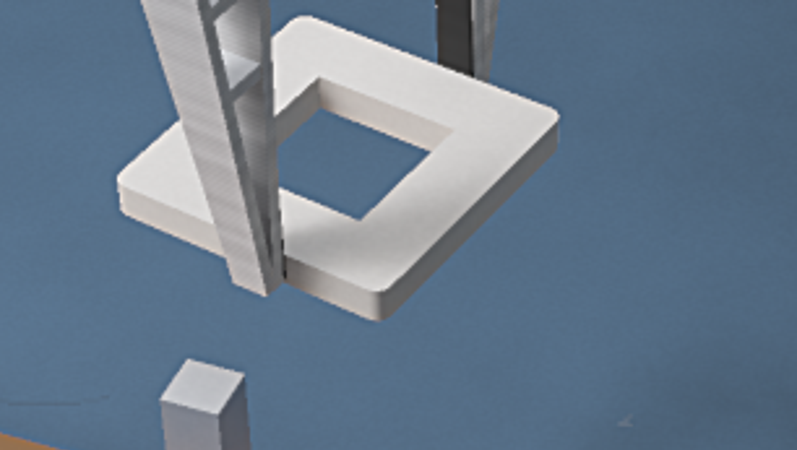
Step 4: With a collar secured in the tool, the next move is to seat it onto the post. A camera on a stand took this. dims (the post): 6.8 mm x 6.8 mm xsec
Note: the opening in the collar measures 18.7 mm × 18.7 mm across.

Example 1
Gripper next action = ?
Twist the collar 11 degrees counterclockwise, as seen from its back end. Move the collar 16.8 mm left and 27.9 mm to the near side. Then slide it straight on.
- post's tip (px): (202, 386)
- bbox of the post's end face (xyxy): [160, 359, 244, 414]
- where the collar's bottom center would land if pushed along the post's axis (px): (342, 210)
